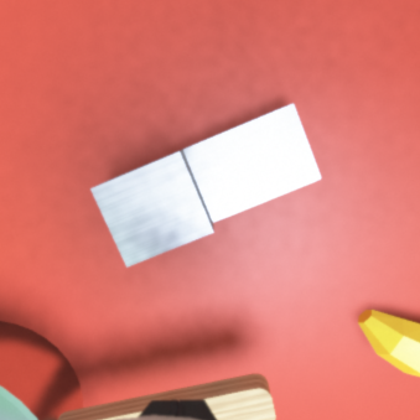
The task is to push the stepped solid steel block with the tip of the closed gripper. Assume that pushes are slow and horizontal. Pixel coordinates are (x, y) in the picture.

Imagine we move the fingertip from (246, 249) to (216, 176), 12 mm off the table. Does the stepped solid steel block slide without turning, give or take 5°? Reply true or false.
false
